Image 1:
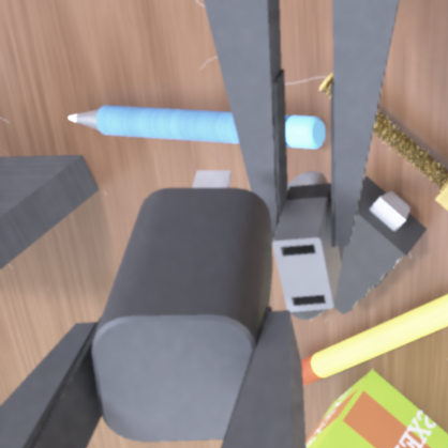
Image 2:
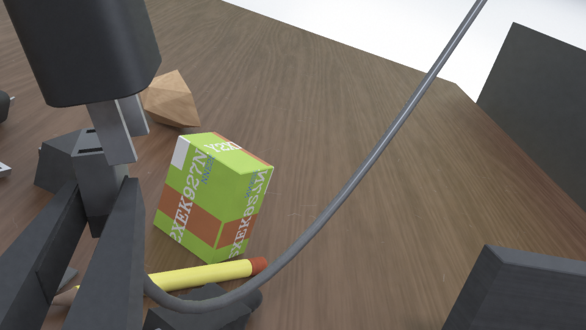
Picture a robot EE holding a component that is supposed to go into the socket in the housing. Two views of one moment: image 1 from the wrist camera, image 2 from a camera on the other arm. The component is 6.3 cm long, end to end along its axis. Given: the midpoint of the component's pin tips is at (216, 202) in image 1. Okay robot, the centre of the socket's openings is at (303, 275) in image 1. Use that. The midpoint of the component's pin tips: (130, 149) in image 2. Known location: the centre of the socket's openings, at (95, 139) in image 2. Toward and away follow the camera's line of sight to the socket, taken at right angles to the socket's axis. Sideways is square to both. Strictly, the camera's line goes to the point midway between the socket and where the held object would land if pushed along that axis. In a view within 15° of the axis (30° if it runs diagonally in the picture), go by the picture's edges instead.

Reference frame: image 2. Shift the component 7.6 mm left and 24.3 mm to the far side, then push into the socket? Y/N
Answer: No. Swing the component's rear end 7 deg right, pivoting on its tip. Roll it 8 deg counterclockwise, as seen from its rear end. Then make that move, and push it straight in.
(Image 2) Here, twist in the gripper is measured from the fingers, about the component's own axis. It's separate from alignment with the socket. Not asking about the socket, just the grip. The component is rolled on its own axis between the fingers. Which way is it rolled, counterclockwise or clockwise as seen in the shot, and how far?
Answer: Clockwise, 8°
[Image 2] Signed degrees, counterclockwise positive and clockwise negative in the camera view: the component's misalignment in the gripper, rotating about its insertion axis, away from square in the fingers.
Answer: -8°
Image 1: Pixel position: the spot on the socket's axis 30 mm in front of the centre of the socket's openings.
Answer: (284, 360)
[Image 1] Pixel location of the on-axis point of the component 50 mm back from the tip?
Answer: (187, 336)
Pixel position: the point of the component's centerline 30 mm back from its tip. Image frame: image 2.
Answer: (86, 24)
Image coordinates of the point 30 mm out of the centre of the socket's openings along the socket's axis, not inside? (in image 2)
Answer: (69, 28)
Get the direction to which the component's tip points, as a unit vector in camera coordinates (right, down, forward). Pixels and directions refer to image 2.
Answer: [0.17, 0.84, 0.51]
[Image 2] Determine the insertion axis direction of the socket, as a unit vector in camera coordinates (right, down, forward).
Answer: [0.07, 0.88, 0.46]
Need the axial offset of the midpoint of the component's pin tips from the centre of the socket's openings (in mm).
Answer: 6.3 mm
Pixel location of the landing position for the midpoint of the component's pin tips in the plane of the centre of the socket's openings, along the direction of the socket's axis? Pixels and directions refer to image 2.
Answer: (135, 173)
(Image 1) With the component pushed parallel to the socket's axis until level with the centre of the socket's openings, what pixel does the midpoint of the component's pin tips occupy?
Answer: (222, 188)
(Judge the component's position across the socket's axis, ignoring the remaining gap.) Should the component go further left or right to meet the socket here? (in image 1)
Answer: right
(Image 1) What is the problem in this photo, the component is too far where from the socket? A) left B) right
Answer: A
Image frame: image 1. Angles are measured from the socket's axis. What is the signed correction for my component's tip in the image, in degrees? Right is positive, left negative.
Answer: 5°
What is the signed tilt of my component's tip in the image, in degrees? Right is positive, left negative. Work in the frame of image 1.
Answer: -5°
